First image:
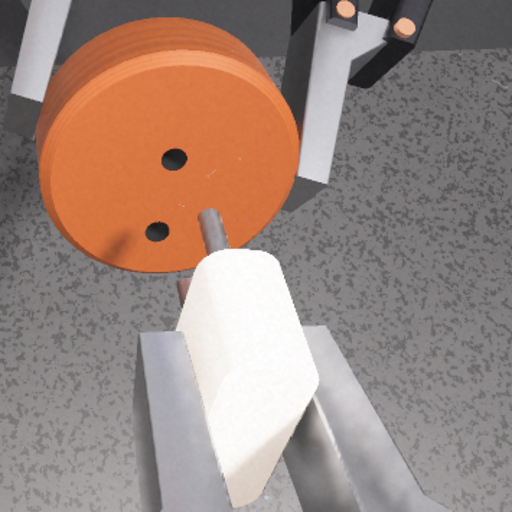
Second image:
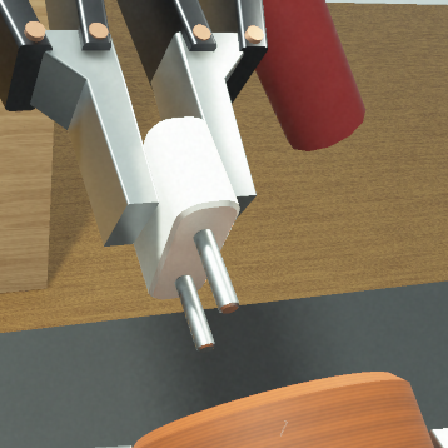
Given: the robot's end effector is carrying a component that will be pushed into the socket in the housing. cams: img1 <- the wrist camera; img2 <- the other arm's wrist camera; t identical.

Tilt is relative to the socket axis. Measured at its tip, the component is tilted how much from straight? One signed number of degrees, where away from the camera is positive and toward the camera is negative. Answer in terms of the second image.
-7°
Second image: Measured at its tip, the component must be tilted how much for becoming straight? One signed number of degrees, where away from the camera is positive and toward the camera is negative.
+7°
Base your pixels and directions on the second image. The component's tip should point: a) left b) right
a
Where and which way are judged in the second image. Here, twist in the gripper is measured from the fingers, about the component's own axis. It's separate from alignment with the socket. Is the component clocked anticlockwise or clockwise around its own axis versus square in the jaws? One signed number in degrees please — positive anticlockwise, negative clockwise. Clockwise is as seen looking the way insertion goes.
-6
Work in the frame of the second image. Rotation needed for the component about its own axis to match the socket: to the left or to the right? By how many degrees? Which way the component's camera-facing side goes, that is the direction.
1 deg left
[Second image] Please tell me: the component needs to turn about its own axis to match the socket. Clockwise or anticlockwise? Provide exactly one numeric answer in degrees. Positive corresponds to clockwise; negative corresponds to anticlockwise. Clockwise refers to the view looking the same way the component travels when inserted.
1
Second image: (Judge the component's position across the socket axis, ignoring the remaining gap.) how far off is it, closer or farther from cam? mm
closer, 1.8 mm
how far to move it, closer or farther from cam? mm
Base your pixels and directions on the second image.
farther, 1.8 mm
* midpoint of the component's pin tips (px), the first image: [197, 250]
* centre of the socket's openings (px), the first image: [165, 196]
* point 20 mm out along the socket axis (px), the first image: [183, 252]
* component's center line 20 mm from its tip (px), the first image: [217, 329]
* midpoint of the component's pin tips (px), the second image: [217, 330]
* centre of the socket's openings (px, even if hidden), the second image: [254, 419]
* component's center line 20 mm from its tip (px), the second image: [190, 253]
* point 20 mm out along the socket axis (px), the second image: [227, 330]
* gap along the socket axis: 20.1 mm
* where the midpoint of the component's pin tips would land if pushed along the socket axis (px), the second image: [244, 421]
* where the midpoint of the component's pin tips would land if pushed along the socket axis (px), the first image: [177, 194]
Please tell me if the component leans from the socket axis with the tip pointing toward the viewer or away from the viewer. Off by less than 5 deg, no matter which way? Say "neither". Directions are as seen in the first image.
toward
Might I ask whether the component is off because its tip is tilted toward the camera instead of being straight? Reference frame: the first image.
Yes
